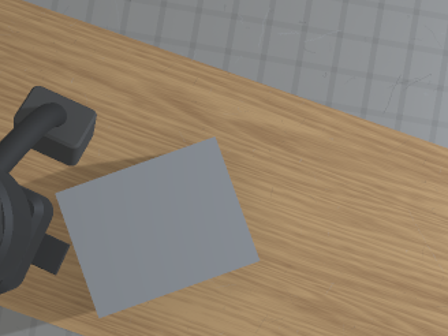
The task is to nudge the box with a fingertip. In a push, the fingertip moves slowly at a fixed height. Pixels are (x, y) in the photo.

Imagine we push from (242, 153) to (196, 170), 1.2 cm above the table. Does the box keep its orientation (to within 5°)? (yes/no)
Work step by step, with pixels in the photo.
In the photo, it goes mostly left.
The center of mass is at (157, 227).
The push's line passes above the center of mass.
Pushing left, above the center of mass, turns it counterclockwise.
Answer: no
